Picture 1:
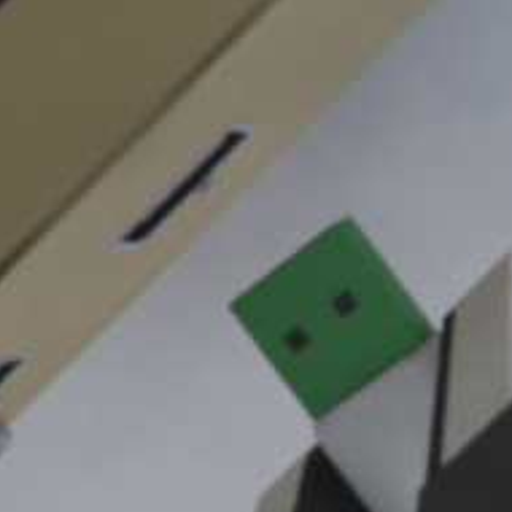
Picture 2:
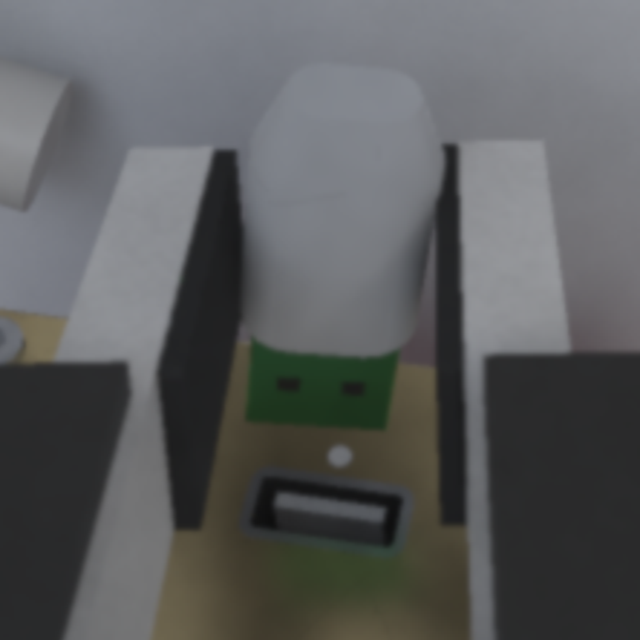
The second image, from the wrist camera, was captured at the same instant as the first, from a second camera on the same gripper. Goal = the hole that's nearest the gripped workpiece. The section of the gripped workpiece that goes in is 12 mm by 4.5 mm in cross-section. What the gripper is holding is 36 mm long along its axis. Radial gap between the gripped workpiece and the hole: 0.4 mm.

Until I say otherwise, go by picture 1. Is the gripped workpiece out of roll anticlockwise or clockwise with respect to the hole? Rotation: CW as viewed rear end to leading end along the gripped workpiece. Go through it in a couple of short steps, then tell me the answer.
Across its leading end, its midline runs from (235, 300) to (342, 217)
Matched to the hole, that would run from (231, 302) to (345, 216)
So it's rolled about 11° anticlockwise
Answer: Anticlockwise
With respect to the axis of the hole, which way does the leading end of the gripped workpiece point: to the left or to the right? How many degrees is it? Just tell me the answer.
Right, 6°
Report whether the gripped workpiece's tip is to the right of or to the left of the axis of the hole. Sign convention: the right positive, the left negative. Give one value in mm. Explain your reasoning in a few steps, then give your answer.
Leading end at (288, 259), hole at (184, 187)
Gap along the axis ≈ 9.3 mm
Pushed straight in, it lands at (212, 178)
Its miss has a component of 26.5 px to the right
Scale that way ≈ 12.4 px/mm
Offset = 26.5 / 12.4 = 2.1 mm
Answer: 2.1
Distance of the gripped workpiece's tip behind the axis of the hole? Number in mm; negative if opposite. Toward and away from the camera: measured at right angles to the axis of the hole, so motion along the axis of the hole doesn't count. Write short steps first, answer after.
Picture 1: leading end at (288, 259), hole at (184, 187)
Picture 2: leading end at (316, 407), hole at (326, 511)
Let g be the gap along the axis, d the offset away from picture 1's camera, and s the offset to the right in picture 1
s ≈ 2.1 mm
In picture 1 it looks 9.9 mm out along the axis: 0.97 g + 0.24 d = 9.9
In picture 2 it looks 8.7 mm out along the axis: 0.52 g + 0.73 d + 0.45 s = 8.7
Solving: g = 9.2 mm, d = 4.1 mm
Answer: 4.1
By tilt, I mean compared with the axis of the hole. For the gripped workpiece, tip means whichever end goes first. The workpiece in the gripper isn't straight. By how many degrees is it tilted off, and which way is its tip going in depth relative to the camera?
6°, tip toward the camera
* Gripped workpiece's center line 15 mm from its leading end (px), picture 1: (397, 406)
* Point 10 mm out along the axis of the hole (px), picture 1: (269, 278)
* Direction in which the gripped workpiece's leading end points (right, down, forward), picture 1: [-0.59, -0.80, -0.04]
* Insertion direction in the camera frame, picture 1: [-0.68, -0.73, 0.06]
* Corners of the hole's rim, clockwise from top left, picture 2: (262, 474), (404, 495), (393, 549), (247, 527)
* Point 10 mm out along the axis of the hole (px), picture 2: (318, 447)
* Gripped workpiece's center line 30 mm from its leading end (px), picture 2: (347, 155)
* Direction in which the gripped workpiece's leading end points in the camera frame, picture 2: [-0.11, 0.74, 0.66]
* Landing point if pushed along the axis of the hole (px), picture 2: (324, 466)
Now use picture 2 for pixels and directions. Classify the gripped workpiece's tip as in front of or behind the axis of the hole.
Behind
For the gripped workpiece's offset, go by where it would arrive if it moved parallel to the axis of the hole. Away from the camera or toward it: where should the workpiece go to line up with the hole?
Toward it
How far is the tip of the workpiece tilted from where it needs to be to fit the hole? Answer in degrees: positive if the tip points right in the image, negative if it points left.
-9°
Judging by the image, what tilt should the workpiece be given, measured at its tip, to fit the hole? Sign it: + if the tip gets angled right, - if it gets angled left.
9°
